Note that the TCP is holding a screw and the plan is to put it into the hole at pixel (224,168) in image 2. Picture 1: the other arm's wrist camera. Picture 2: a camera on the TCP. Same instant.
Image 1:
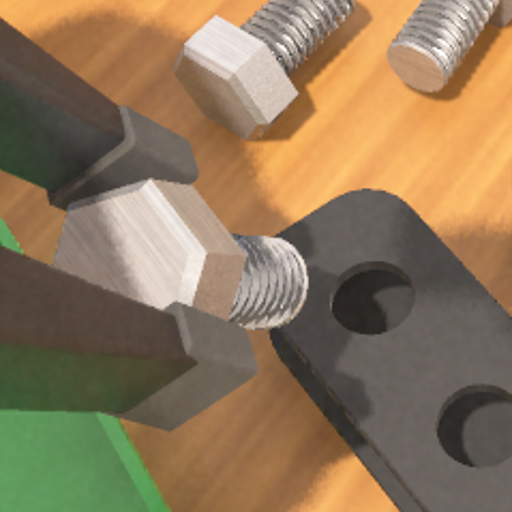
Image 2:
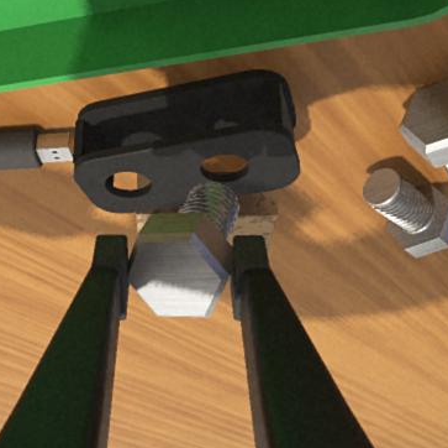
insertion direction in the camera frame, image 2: [0.00, -0.90, 0.43]
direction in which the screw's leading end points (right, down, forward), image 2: [0.29, -0.53, 0.80]
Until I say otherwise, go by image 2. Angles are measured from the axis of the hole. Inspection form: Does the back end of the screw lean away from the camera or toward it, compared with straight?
The back end leans 32° toward the camera.
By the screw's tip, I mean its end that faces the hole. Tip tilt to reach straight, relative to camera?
32° toward the camera.
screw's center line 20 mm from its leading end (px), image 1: [202, 280]
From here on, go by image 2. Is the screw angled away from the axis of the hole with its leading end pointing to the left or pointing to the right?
right
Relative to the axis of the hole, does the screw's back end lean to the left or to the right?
left
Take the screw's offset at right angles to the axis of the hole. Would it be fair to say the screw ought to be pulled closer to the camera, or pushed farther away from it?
pushed
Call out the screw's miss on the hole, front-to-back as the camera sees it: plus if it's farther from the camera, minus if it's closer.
-17.7 mm
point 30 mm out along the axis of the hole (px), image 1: [355, 211]
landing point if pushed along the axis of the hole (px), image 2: [212, 137]
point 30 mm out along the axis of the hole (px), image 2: [227, 249]
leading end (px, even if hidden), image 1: [270, 283]
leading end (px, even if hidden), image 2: [213, 204]
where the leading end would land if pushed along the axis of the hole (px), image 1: [291, 348]
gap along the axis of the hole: 24.1 mm
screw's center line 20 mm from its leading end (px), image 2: [195, 238]
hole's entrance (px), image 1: [372, 297]
